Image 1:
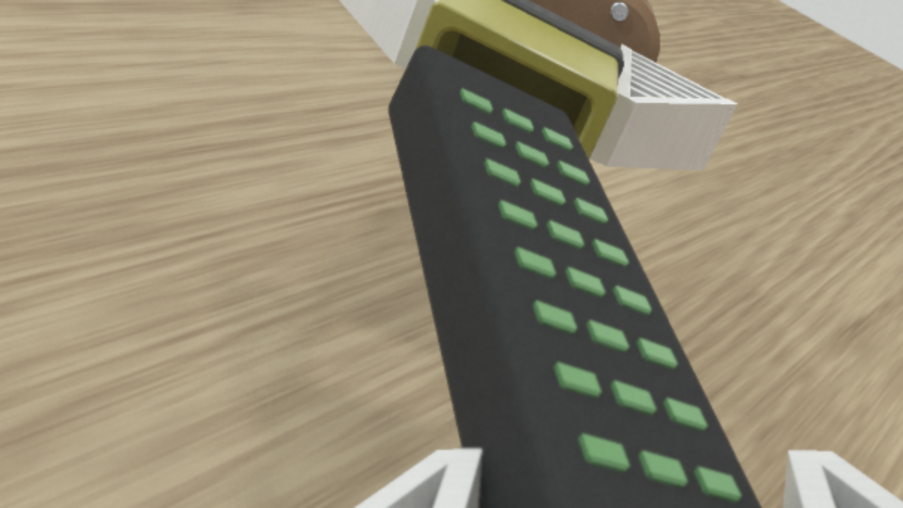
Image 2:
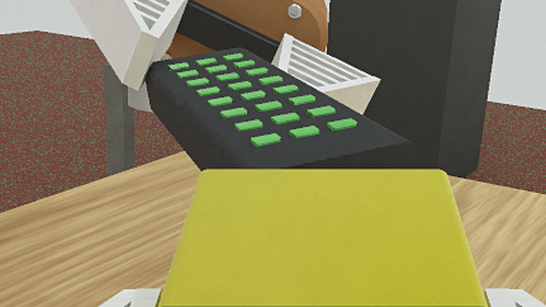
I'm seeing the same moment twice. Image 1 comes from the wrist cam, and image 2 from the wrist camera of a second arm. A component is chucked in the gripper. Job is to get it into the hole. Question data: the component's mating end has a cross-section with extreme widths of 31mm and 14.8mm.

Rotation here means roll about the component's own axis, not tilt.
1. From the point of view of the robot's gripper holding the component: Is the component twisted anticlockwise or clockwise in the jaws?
clockwise
